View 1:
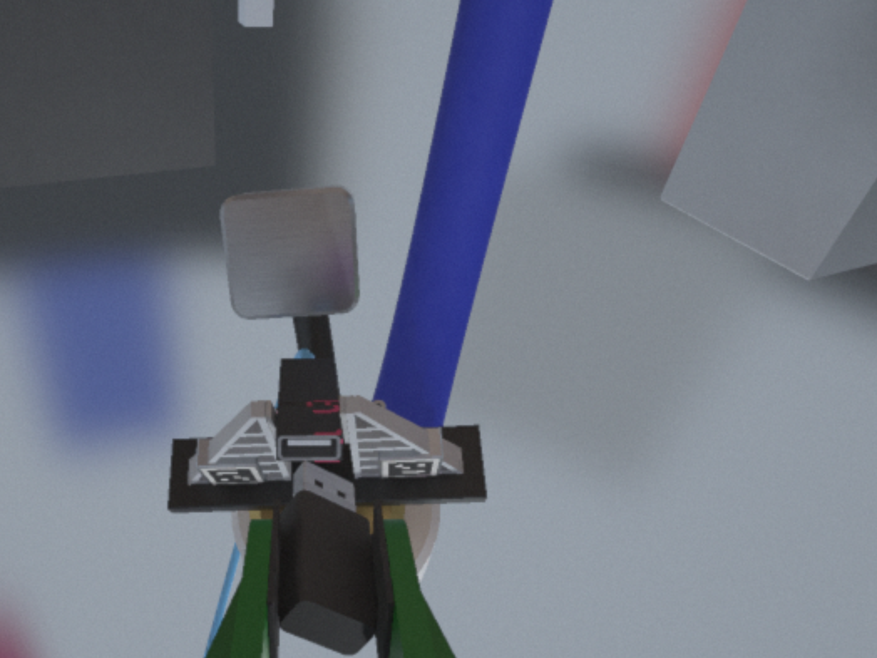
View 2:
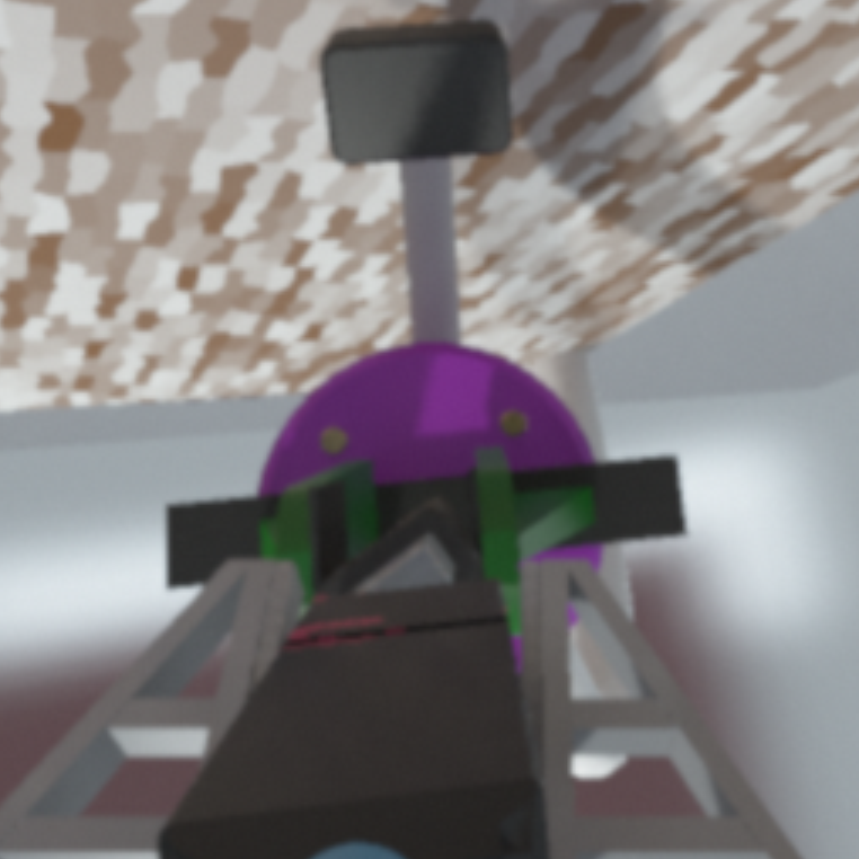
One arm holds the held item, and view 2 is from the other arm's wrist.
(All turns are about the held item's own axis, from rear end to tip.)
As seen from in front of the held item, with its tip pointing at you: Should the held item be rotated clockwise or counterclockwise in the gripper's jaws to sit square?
clockwise
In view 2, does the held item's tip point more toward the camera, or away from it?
toward
